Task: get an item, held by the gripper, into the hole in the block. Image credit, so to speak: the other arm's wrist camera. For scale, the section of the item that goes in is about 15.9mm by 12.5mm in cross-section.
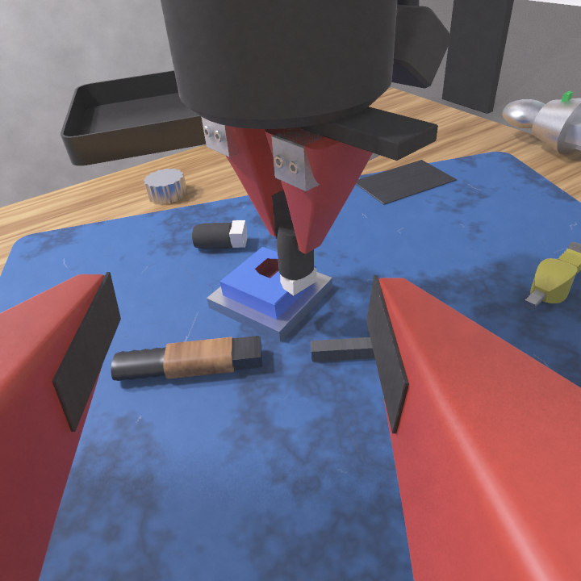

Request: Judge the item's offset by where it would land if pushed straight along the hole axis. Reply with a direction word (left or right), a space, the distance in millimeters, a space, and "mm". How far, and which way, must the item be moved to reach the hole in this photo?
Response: left 13 mm
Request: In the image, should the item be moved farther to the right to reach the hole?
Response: No
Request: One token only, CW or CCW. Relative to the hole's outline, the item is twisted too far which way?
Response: CW
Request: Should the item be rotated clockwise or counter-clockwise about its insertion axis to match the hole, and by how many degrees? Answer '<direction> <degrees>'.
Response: counter-clockwise 12.3
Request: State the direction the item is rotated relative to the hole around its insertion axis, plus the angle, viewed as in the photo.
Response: clockwise, 12.3°
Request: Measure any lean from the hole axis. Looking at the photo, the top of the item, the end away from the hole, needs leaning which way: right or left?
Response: left
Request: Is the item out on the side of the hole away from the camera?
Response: No
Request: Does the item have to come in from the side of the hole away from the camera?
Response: No
